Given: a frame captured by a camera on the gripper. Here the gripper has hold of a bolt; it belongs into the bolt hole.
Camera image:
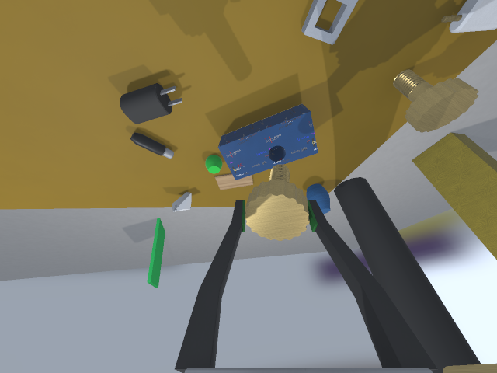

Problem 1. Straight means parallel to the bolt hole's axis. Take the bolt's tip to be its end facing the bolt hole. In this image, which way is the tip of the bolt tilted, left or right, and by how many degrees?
Right, 10 degrees
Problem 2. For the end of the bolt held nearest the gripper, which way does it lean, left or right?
left
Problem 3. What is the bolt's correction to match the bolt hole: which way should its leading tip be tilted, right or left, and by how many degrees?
Left, 10 degrees
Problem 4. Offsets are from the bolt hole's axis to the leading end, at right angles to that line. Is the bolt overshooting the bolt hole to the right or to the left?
left
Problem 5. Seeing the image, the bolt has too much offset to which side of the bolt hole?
The left
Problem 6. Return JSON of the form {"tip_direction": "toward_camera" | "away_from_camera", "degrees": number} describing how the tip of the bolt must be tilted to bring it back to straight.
{"tip_direction": "toward_camera", "degrees": 4}
